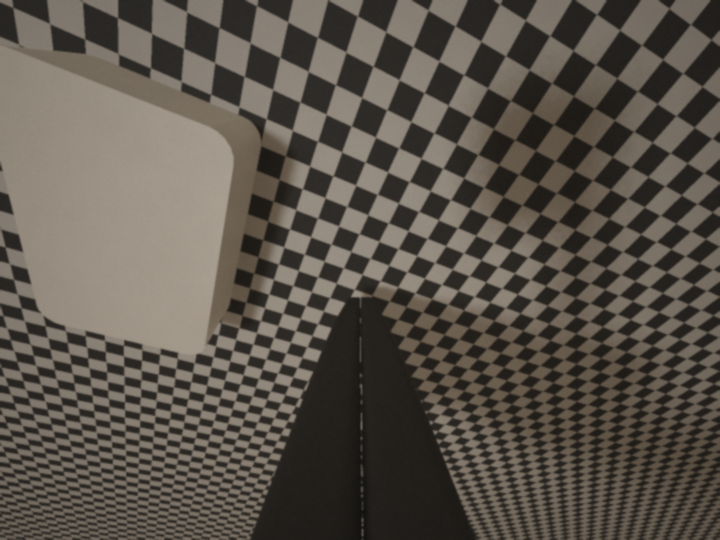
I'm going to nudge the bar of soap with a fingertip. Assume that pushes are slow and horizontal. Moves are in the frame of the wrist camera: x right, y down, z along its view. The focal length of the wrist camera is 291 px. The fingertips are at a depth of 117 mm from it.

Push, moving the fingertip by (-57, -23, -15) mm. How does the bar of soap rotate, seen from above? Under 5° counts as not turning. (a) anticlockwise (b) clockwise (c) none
c

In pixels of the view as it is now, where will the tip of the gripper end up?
(198, 242)
